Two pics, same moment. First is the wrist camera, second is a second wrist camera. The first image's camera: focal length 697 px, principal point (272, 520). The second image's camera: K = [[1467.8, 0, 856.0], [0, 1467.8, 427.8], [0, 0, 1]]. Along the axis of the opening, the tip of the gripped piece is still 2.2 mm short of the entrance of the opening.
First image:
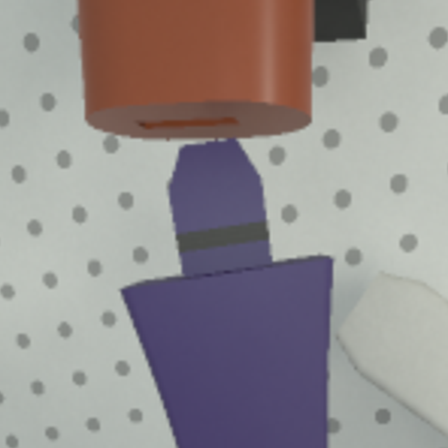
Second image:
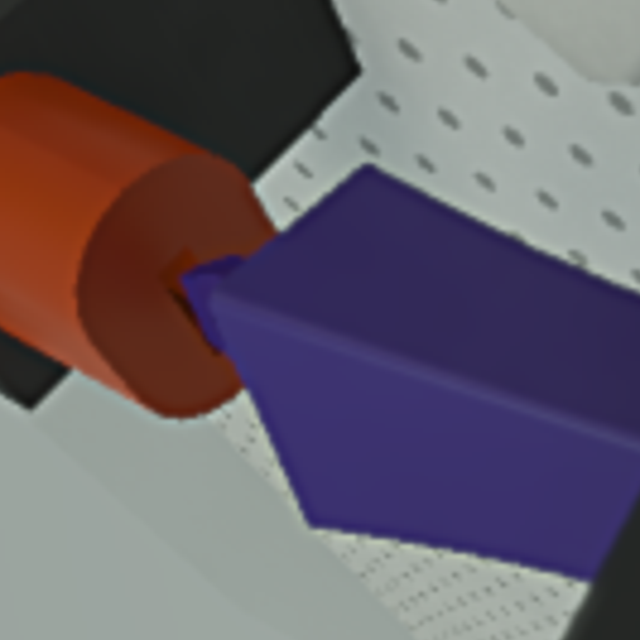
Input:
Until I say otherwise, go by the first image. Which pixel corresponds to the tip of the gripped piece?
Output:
(208, 142)
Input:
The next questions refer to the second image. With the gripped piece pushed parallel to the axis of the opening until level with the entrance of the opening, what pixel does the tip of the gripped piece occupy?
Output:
(179, 292)
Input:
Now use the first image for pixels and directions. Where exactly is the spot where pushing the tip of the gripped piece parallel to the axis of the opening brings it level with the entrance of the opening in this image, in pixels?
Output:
(207, 120)
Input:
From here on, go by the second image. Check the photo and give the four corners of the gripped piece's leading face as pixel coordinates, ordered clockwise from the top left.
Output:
(180, 278), (193, 266), (221, 328), (208, 339)
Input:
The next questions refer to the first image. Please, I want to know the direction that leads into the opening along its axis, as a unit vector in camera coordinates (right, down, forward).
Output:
[0.00, -0.95, -0.31]
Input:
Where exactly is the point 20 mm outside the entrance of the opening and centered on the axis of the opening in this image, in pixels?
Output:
(194, 309)
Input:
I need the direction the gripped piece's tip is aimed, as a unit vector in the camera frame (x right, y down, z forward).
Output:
[-0.14, -0.92, -0.38]
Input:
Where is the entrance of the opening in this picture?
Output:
(187, 123)
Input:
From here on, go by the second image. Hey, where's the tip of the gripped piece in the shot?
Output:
(201, 303)
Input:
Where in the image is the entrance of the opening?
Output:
(202, 303)
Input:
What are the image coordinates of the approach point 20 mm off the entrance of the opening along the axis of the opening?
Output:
(401, 408)
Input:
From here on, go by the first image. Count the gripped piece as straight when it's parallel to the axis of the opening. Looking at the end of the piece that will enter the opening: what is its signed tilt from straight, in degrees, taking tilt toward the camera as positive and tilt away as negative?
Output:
3°
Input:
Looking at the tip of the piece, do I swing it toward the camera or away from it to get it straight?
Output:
Away
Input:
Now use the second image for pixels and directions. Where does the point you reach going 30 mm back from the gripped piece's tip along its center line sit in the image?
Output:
(525, 411)
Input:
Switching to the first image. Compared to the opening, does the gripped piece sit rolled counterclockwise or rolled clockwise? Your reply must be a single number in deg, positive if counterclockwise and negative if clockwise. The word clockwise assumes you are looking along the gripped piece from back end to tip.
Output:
-13
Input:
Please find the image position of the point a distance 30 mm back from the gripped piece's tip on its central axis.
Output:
(249, 405)
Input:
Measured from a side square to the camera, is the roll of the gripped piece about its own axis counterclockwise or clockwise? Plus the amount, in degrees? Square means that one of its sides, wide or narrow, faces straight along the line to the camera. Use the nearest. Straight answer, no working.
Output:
Counterclockwise, 2 degrees
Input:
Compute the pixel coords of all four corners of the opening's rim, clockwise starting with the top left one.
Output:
(134, 122), (233, 117), (241, 124), (145, 128)
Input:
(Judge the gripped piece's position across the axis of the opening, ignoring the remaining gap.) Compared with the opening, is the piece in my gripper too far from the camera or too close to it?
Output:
It's too close to the camera.
